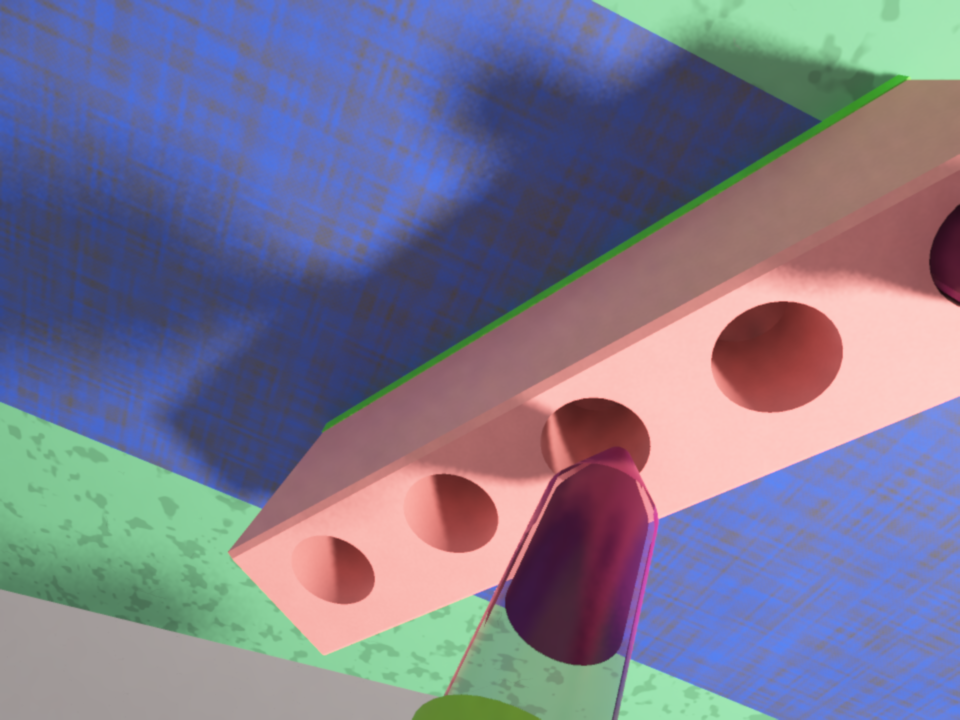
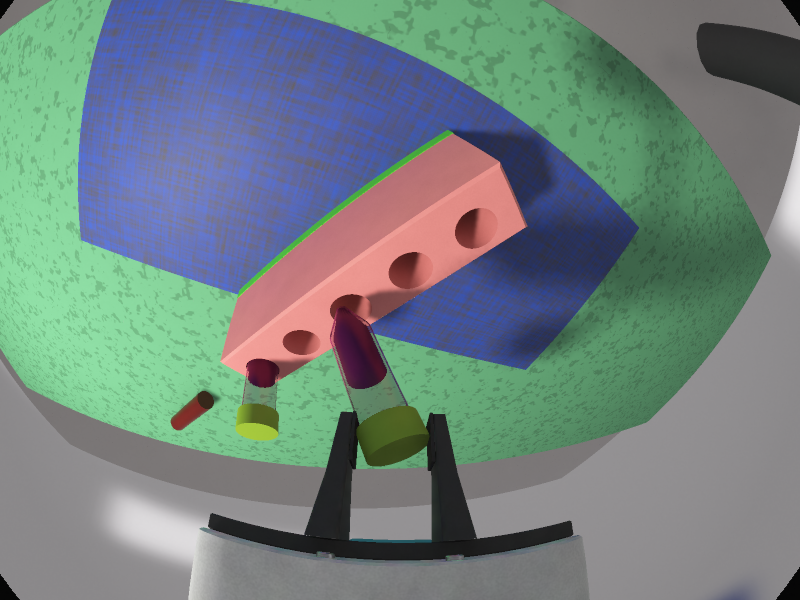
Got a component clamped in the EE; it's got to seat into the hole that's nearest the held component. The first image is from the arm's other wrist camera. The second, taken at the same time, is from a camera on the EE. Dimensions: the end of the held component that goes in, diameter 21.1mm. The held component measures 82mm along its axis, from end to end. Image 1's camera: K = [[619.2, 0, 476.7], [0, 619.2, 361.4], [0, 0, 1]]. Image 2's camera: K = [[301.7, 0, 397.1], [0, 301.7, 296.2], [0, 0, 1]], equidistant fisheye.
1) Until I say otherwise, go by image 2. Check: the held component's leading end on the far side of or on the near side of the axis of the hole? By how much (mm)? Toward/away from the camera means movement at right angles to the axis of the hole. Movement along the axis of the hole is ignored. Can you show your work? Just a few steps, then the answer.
Image 2: leading end at (341, 309), hole at (351, 310)
Image 1: leading end at (618, 457), hole at (594, 445)
Let g be the gap along the axis, d the offset away from image 2's camera, and s the offset to the right in image 2
s ≈ -5.1 mm
In image 2 it looks -0.9 mm out along the axis: 0.69 g + 0.72 d + 0.02 s = -0.9
In image 1 it looks 2.2 mm out along the axis: 0.53 g - 0.85 d - 0.07 s = 2.2
Solving: g = 0.7 mm, d = -1.8 mm
Answer: near side, 1.8 mm
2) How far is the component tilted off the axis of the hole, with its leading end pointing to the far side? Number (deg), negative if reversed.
1
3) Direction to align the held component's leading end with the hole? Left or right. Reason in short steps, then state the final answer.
Leading end at (341, 309), hole at (351, 310)
Gap along the axis ≈ 0.7 mm
Pushed straight in, it lands at (341, 308)
Its miss has a component of 9.5 px left
Scale that way ≈ 1.87 px/mm
Offset = 9.5 / 1.87 = 5.1 mm
Answer: right
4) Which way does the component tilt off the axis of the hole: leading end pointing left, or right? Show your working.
Leading end at (341, 309)
50 mm back along its center line: (371, 385)
If it were straight, that would be at (348, 391)
The difference has a component of 23.4 px right
At about 2.38 px/mm, that's 23.4 / 2.38 = 9.8 mm
Its rear end leans asin(9.8 / 50) = 11° that way, so its leading end points left
Answer: left
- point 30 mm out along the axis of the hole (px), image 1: (591, 540)
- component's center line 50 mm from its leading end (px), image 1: (552, 645)
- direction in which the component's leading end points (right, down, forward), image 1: [0.38, -0.40, 0.83]
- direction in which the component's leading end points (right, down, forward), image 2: [-0.37, -0.61, 0.70]
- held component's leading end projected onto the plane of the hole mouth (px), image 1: (618, 455)
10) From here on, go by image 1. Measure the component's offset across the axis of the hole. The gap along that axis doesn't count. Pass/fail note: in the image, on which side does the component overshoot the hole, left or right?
Right
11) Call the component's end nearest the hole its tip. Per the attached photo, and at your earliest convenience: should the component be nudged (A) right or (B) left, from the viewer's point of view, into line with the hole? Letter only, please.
B
